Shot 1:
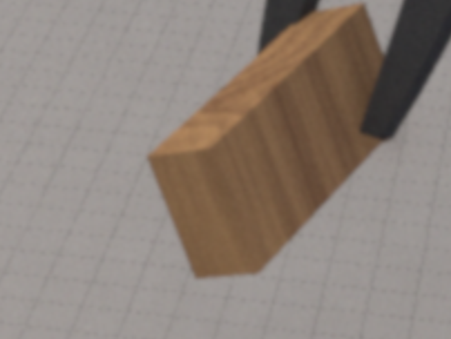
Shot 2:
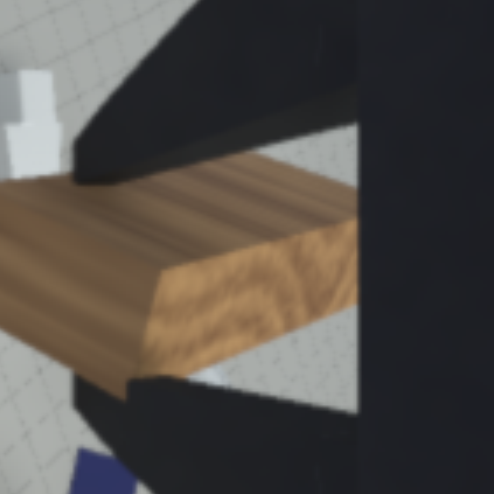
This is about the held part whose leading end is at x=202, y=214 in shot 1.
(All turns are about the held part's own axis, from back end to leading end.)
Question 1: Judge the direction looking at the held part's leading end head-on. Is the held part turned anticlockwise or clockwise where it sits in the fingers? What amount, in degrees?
anticlockwise, 23°

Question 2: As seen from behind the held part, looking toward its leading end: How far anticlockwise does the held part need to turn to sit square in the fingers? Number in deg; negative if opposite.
23

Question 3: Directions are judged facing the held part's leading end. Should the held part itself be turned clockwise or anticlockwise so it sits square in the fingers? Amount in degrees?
clockwise, 23°

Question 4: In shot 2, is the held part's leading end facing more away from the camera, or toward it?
away

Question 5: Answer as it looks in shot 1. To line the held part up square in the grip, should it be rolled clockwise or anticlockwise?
clockwise
